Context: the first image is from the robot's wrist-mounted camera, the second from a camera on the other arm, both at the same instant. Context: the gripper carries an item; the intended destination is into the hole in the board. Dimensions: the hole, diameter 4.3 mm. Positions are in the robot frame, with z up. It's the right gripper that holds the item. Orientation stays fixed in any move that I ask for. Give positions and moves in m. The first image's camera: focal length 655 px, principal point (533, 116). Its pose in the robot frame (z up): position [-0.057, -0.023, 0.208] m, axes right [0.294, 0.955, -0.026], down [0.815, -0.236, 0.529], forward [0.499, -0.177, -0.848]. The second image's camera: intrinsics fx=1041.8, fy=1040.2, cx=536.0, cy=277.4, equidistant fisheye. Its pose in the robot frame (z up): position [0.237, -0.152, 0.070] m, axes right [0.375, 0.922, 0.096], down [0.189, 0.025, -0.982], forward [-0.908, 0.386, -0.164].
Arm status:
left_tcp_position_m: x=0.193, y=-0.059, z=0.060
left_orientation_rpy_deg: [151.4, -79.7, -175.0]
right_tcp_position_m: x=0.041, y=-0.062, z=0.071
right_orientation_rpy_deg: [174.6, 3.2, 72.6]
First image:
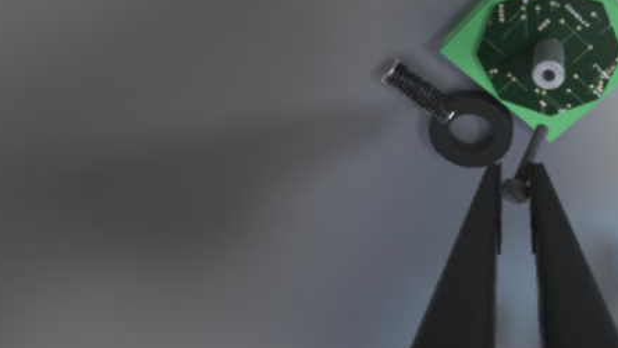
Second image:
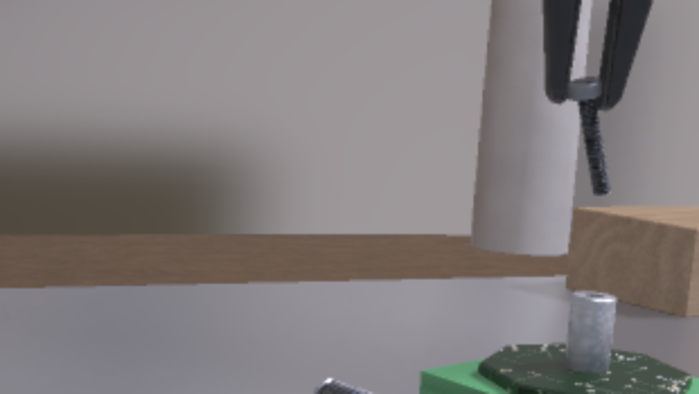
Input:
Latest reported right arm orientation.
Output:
[174.6, 3.2, 72.6]
